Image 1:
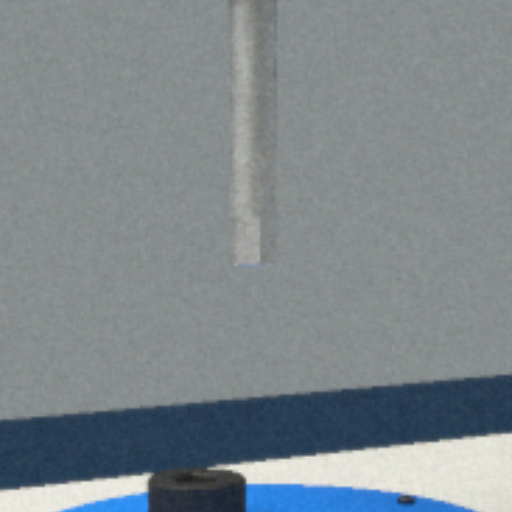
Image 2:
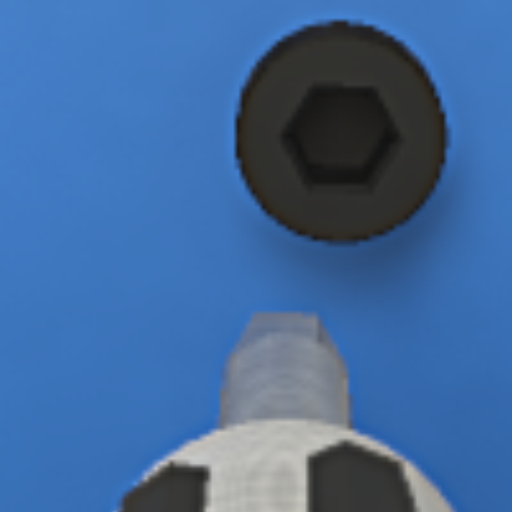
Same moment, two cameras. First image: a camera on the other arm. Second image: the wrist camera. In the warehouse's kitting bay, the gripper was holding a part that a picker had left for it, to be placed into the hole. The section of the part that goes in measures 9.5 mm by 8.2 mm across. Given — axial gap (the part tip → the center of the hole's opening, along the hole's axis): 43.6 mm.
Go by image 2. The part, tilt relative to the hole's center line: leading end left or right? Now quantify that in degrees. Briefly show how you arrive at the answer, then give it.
Leading end at (285, 363)
30 mm back along its center line: (285, 471)
If it were straight, that would be at (285, 471)
The difference has a component of 0.0 px right
At about 15.08 px/mm, that's 0.0 / 15.08 = 0.0 mm
Its back end leans asin(0.0 / 30) = 0° that way
Answer: 0°
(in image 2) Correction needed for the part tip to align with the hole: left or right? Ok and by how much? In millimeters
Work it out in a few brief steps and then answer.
Leading end at (285, 363), hole at (341, 139)
Gap along the axis ≈ 43.6 mm
Pushed straight in, it lands at (285, 252)
Its miss has a component of 55.9 px left
Scale that way ≈ 10.63 px/mm
Offset = 55.9 / 10.63 = 5.3 mm
Answer: 5.3 mm right
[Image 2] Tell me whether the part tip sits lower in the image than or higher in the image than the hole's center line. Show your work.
Leading end at (285, 363), hole at (341, 139)
Gap along the axis ≈ 43.6 mm
Pushed straight in, it lands at (285, 252)
Its miss has a component of 113.2 px down in the image
Scale that way ≈ 10.46 px/mm
Offset = 113.2 / 10.46 = 10.8 mm
Answer: Lower
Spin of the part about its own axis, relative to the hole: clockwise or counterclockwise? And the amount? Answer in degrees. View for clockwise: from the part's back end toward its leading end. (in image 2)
2° counterclockwise
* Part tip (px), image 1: (253, 265)
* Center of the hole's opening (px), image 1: (196, 477)
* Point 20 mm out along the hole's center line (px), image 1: (195, 380)
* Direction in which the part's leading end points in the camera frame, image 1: [-0.01, 0.99, 0.17]
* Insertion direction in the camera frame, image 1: [-0.01, 0.99, 0.17]
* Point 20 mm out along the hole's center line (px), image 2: (346, 175)
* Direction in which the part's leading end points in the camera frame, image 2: [-0.01, -0.24, 0.97]
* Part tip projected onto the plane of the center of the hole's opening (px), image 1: (254, 479)
